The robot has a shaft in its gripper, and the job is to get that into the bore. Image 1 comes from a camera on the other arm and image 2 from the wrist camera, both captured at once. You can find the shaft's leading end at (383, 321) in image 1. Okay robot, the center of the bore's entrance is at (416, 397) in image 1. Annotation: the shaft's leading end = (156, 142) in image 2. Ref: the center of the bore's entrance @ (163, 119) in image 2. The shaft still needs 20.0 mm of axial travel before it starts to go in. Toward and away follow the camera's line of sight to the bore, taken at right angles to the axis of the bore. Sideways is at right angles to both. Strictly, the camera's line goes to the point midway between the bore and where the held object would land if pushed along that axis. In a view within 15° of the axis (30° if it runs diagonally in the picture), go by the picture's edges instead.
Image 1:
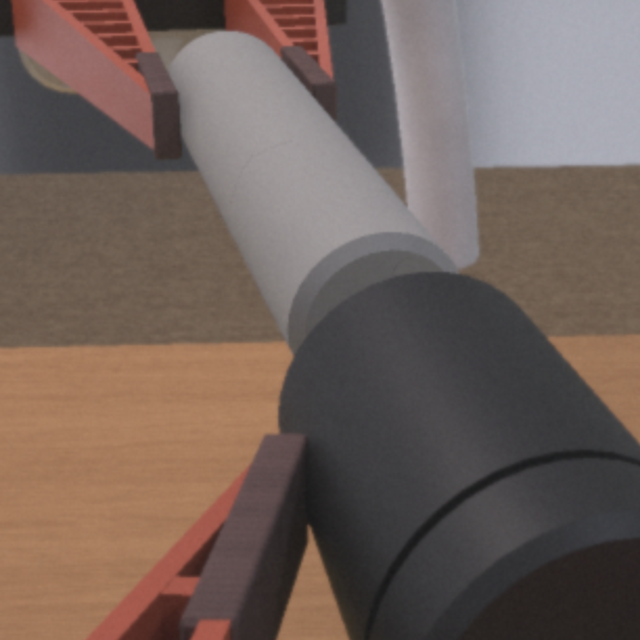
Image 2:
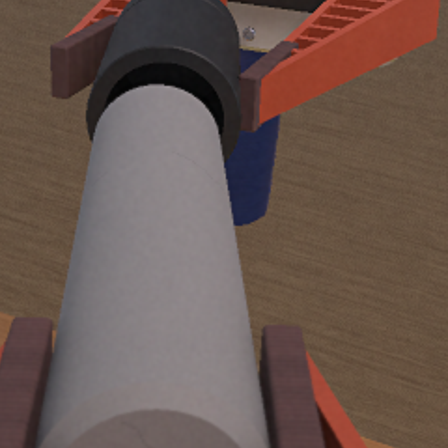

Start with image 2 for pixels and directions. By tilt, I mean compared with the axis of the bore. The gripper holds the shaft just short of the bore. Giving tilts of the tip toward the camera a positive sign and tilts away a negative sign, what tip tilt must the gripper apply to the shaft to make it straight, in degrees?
+4°
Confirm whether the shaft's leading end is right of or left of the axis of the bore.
Left
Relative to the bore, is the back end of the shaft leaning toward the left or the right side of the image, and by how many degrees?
Toward the right side, 3 degrees
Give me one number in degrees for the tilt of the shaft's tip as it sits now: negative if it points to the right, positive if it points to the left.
+3°
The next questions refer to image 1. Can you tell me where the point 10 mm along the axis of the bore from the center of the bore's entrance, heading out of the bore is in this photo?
(397, 365)
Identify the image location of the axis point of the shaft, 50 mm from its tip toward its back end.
(300, 198)
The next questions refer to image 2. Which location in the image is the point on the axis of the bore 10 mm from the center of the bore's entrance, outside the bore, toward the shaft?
(160, 135)
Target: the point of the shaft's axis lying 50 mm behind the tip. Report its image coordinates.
(155, 236)
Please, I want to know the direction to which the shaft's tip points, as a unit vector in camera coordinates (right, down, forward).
[-0.09, -0.24, 0.97]
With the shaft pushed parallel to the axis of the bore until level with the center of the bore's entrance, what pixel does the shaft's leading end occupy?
(162, 109)
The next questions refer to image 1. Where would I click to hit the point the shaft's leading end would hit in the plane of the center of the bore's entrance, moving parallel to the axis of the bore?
(419, 380)
